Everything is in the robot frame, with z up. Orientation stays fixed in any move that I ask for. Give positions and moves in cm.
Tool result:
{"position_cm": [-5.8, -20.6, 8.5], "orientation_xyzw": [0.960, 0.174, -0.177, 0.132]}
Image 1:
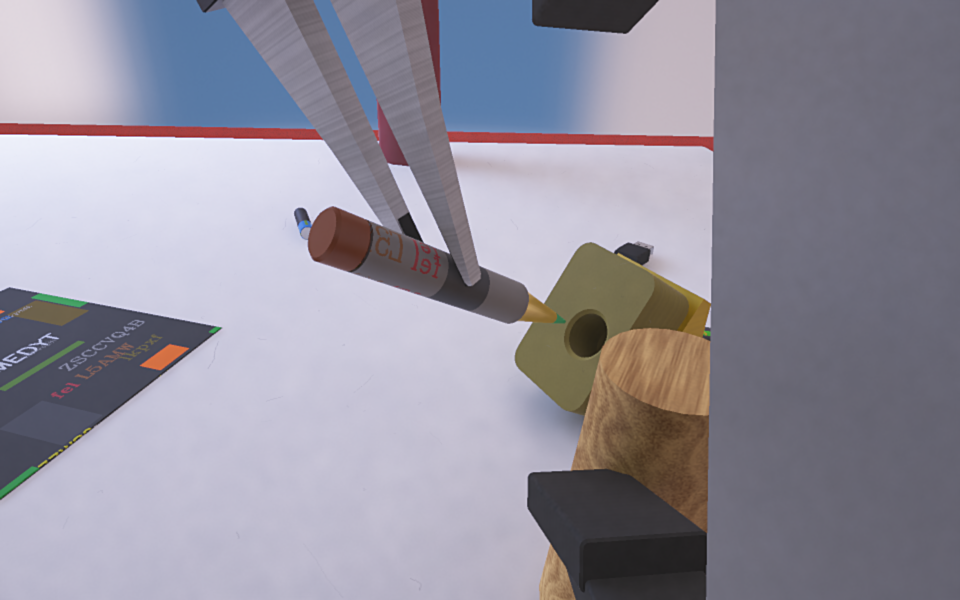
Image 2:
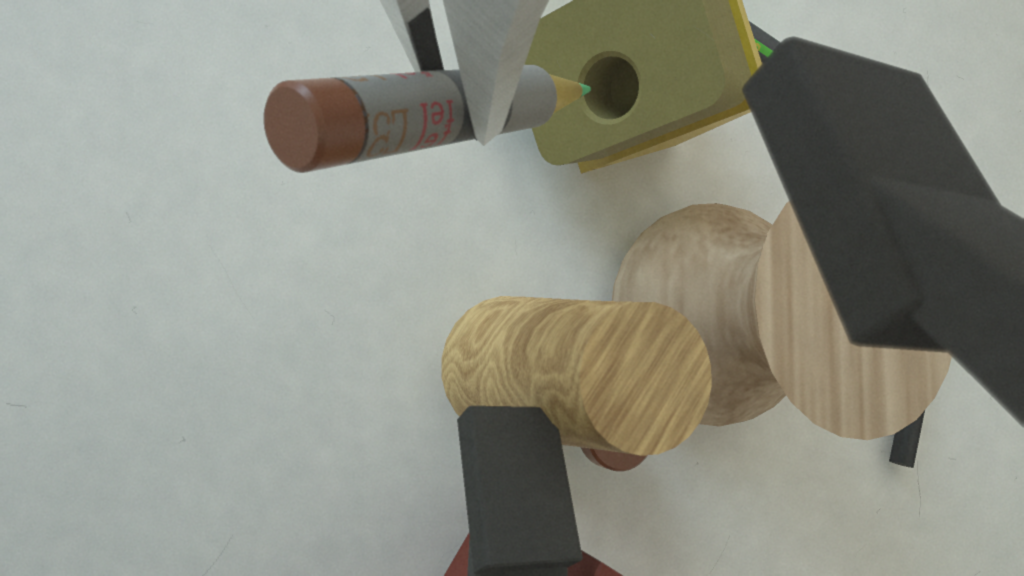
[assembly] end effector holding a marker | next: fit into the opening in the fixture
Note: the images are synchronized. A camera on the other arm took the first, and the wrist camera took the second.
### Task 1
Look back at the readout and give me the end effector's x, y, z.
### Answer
[-5.8, -20.6, 8.5]
